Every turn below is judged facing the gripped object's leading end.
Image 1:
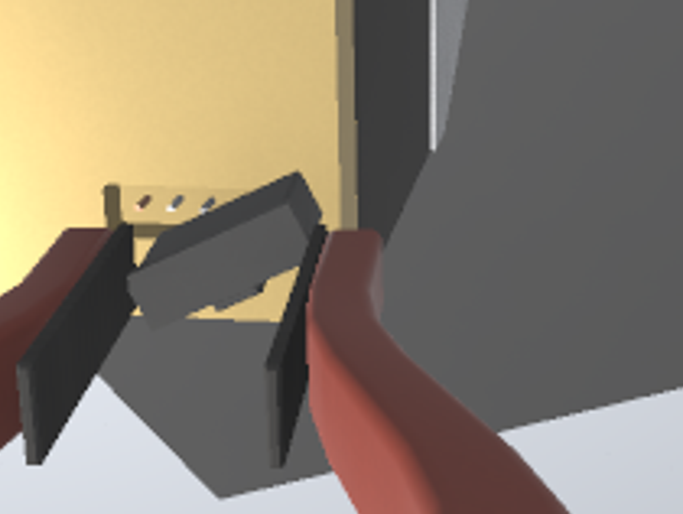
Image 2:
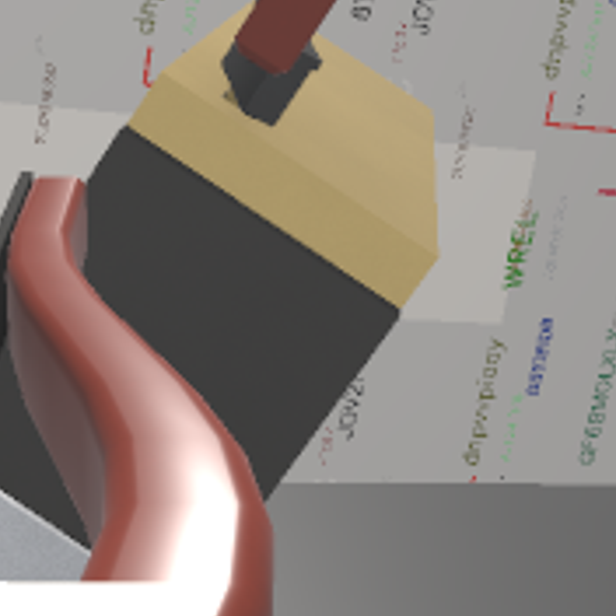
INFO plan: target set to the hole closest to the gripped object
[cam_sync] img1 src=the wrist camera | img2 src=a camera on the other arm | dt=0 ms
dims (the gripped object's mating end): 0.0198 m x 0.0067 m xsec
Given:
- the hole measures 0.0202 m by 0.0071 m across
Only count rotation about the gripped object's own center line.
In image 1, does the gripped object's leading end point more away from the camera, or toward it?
away
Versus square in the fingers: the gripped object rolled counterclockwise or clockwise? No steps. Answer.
clockwise
